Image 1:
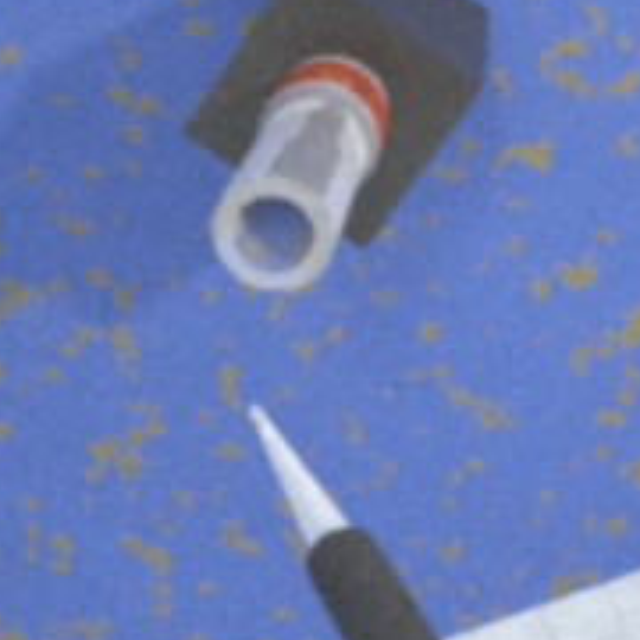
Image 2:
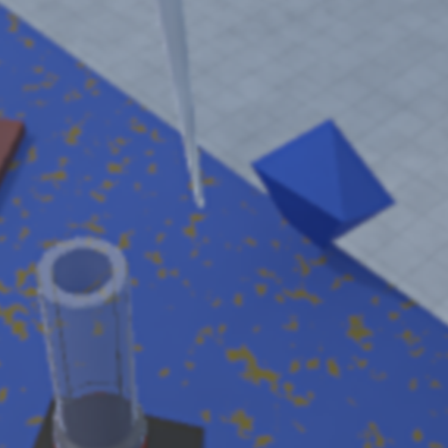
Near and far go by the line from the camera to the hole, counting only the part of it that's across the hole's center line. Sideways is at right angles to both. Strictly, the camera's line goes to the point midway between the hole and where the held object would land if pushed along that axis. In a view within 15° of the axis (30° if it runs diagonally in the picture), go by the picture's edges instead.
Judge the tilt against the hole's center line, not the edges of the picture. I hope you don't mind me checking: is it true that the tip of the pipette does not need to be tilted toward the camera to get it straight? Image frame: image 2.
Yes

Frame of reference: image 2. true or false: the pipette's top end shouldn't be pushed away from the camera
true

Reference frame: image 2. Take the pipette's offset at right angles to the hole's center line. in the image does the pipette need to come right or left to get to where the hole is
left

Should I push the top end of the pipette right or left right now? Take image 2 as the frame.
Right

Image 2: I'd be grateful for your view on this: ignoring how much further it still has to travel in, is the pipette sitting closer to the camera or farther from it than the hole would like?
farther

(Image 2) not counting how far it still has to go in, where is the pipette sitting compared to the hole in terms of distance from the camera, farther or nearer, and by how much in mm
farther, 4.5 mm
